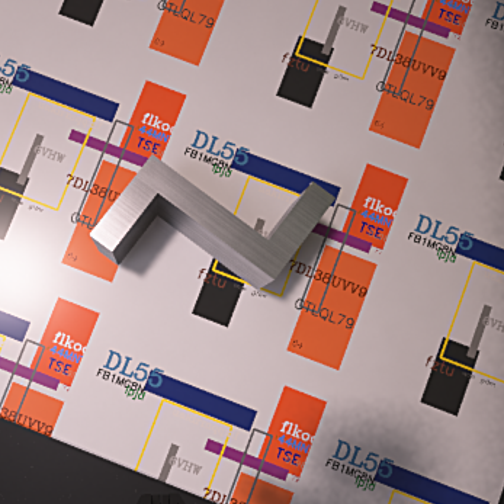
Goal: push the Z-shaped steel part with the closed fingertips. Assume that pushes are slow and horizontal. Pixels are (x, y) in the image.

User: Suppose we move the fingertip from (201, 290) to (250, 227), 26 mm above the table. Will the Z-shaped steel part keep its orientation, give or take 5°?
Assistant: No.
